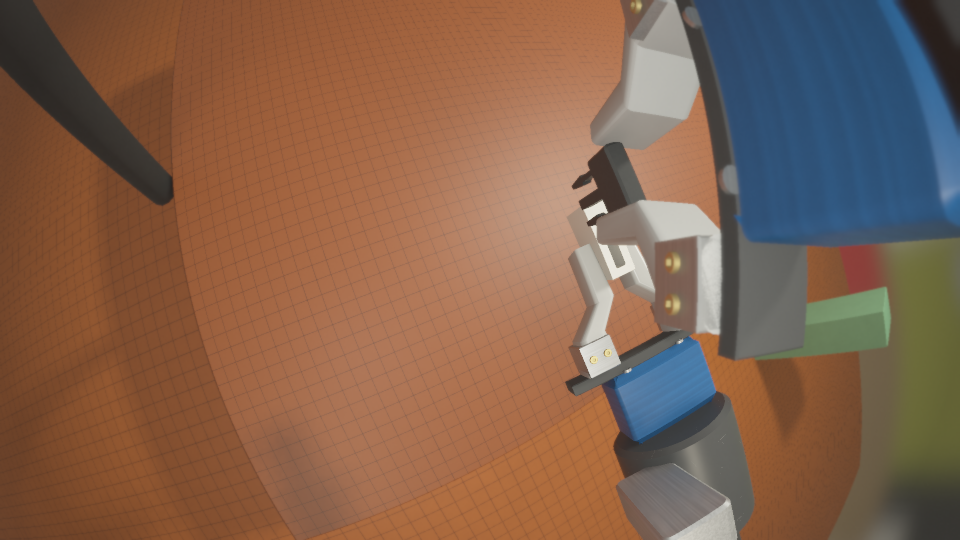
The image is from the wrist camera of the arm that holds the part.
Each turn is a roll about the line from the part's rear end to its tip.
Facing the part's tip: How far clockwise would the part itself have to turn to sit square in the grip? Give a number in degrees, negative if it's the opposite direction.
-21

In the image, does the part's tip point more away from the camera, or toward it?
Away
